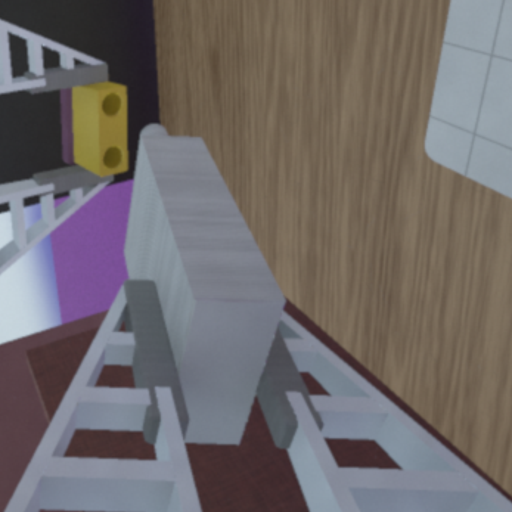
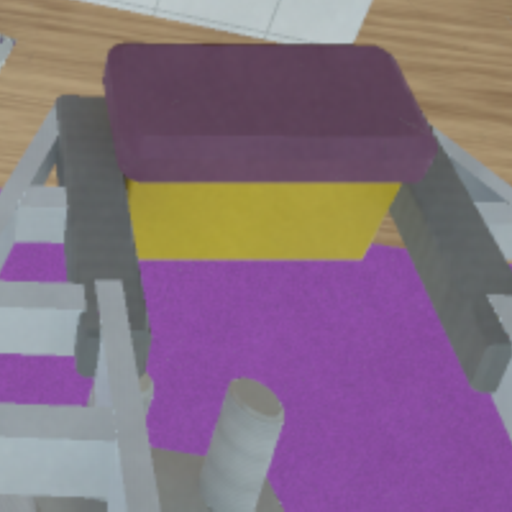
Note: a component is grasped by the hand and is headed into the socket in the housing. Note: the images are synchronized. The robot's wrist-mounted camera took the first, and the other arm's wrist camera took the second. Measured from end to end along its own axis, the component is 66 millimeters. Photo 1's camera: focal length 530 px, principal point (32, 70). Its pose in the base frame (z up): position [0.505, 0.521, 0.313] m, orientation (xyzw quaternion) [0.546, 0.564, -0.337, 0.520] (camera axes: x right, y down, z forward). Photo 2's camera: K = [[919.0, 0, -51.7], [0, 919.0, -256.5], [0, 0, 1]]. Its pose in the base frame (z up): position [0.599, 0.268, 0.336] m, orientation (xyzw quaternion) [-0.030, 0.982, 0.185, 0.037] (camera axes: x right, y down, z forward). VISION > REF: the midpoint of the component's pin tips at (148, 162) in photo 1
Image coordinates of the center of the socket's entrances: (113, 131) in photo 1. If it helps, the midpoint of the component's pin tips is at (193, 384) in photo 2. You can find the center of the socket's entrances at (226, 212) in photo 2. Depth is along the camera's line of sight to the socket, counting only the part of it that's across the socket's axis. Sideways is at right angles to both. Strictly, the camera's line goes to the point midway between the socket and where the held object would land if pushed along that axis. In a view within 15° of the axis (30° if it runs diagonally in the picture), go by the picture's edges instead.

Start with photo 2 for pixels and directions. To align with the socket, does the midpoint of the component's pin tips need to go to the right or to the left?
left

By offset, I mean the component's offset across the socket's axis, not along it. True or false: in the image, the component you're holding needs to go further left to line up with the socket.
True

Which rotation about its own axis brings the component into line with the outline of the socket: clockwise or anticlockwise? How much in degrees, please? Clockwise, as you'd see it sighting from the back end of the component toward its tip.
anticlockwise, 1°

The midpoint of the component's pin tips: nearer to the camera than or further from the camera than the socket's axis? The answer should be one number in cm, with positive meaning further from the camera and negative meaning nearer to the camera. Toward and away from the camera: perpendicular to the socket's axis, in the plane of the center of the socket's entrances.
-0.69

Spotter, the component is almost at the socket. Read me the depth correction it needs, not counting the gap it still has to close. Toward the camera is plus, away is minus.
-6.9 mm

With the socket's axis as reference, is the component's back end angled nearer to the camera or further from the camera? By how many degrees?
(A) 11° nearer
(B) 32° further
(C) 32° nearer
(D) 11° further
C

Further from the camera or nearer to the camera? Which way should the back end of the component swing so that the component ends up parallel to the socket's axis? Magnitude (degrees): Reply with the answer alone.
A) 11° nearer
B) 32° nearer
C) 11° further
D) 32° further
D
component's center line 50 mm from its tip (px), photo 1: (195, 304)
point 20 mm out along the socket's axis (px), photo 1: (151, 147)
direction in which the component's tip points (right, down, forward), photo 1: [0.01, -0.42, 0.91]
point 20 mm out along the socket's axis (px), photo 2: (197, 295)
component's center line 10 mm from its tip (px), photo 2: (171, 453)
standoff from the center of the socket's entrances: 2.80 cm
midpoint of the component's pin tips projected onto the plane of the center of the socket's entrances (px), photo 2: (234, 275)
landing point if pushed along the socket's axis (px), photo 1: (94, 138)

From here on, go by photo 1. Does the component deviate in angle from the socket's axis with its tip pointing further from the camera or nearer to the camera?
further

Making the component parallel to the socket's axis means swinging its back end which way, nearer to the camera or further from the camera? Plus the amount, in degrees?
further, 18°
